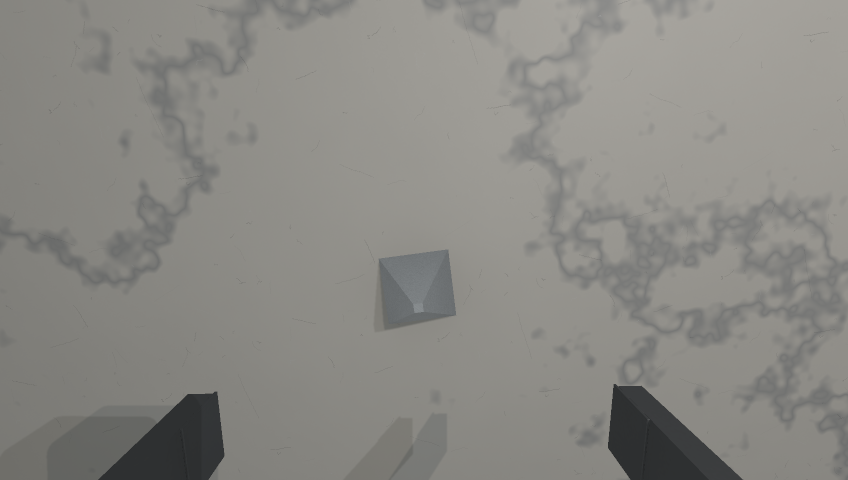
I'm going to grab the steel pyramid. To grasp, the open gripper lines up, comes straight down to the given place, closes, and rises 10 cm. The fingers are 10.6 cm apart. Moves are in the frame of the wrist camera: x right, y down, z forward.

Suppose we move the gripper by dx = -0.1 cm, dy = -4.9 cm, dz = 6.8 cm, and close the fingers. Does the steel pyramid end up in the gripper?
No.
